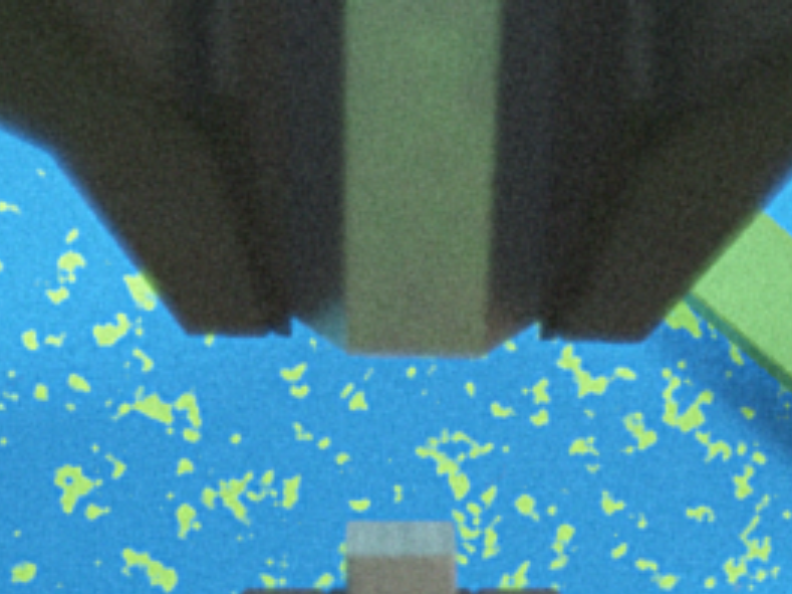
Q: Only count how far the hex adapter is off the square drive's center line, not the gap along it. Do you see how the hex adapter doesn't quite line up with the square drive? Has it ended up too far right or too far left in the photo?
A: It's ended up too far right.

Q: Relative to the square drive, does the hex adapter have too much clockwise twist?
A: Yes.

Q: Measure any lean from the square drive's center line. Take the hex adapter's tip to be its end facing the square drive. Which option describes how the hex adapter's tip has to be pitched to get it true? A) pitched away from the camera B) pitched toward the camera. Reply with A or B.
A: B

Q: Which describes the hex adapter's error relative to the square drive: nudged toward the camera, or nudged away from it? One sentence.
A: It's nudged away from the camera.
